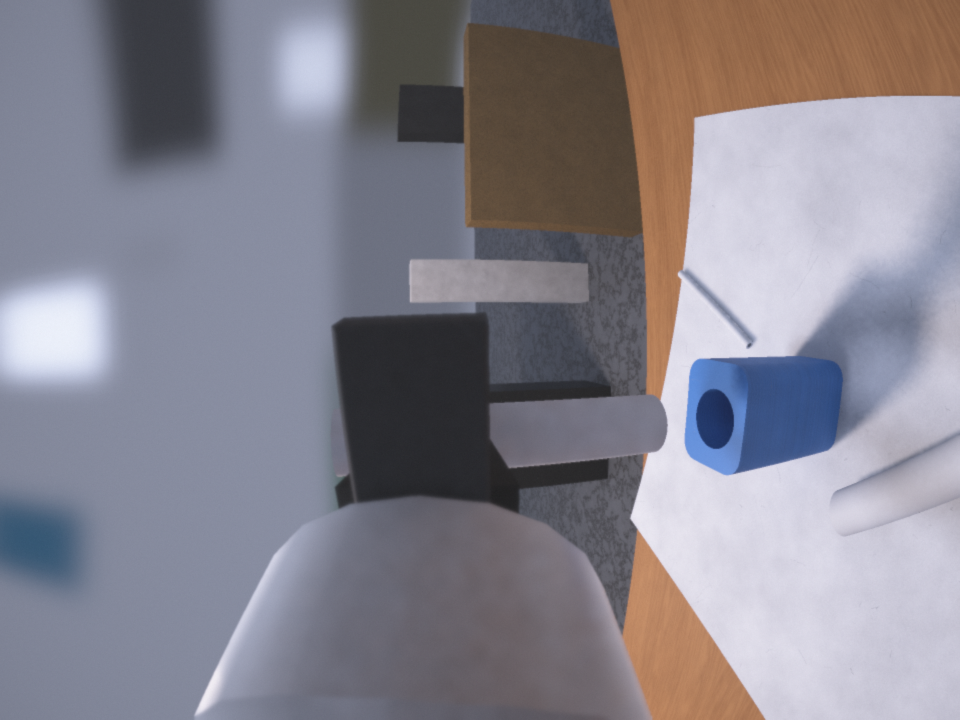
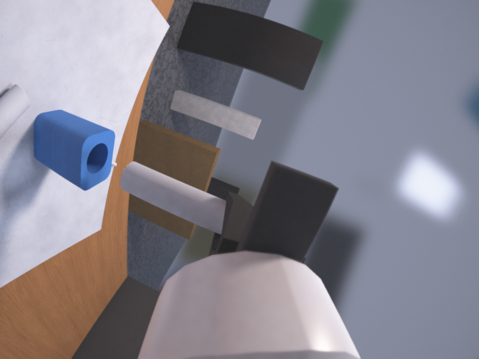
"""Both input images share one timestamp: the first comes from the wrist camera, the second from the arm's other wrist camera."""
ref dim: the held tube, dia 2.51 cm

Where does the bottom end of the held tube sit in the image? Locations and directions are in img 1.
(653, 423)
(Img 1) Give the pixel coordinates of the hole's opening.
(714, 419)
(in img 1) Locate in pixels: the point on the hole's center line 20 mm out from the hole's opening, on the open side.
(681, 422)
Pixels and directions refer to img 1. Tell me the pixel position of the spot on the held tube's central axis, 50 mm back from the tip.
(545, 432)
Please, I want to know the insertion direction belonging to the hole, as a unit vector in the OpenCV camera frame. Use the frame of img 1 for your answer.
[0.98, -0.03, 0.17]
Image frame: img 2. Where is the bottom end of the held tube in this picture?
(128, 175)
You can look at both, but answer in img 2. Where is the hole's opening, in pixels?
(97, 158)
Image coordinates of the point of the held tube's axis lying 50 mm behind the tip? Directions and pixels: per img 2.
(181, 199)
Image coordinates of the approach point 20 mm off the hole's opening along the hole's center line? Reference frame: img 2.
(114, 166)
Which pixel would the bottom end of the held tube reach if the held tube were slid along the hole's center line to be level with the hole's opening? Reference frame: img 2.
(97, 160)
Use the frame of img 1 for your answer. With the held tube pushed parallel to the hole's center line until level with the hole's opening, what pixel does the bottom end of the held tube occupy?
(714, 416)
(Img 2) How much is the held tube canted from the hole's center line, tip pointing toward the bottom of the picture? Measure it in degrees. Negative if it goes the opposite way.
0
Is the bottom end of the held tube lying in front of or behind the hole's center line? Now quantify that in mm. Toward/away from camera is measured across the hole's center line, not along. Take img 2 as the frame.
Behind, 0.4 mm
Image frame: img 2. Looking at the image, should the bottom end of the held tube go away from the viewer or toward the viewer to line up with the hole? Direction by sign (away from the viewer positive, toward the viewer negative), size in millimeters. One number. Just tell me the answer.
-0.4
